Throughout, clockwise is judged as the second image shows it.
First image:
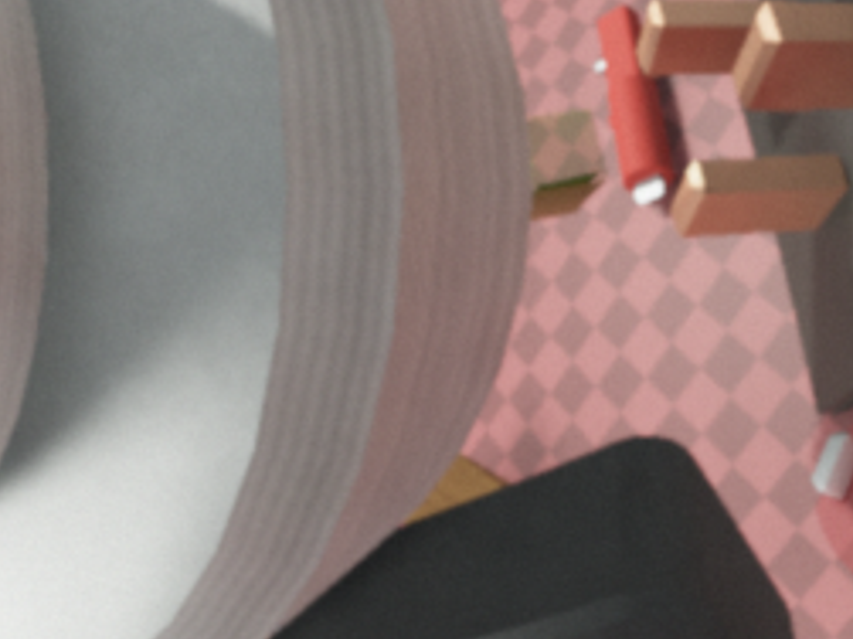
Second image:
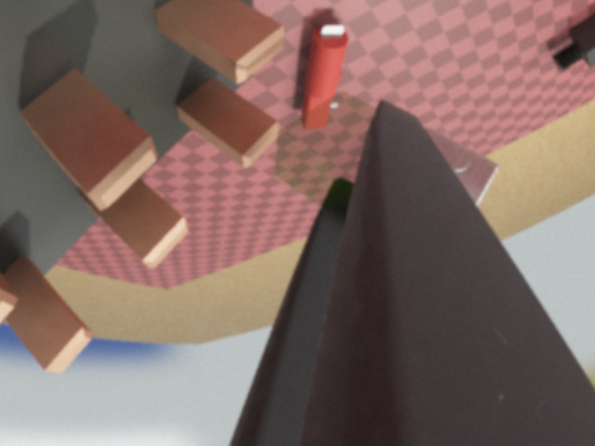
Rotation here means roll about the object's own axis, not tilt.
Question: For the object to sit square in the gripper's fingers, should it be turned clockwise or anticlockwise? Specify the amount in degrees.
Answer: Clockwise, 17°
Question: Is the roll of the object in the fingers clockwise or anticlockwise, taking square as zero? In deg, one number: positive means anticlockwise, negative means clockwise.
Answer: 17
